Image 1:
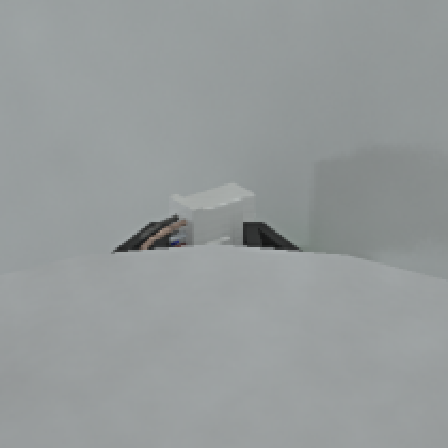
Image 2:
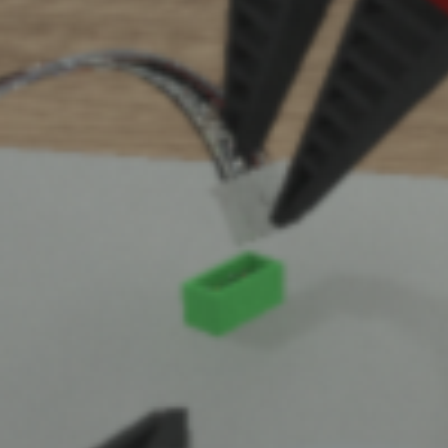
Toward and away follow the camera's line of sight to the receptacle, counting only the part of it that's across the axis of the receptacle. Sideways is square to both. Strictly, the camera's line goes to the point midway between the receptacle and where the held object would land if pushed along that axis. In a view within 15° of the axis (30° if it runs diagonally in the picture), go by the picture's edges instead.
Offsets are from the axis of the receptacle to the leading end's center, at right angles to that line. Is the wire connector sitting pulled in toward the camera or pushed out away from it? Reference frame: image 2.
Pushed out away from the camera, 19.8 mm.
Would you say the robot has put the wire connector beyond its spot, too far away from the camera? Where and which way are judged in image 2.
Yes
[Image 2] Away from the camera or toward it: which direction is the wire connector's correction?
Toward the camera.
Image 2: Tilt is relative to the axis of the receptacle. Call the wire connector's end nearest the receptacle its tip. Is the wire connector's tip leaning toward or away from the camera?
It's leaning toward the camera.
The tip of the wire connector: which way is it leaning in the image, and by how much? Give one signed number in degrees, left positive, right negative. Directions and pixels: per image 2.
-20°
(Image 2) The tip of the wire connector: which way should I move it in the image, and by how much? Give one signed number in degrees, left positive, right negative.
20°
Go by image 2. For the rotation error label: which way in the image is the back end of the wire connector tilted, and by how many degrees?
Left, 20°
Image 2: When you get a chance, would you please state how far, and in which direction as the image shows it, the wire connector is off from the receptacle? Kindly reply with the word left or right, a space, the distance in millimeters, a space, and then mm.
right 9.6 mm
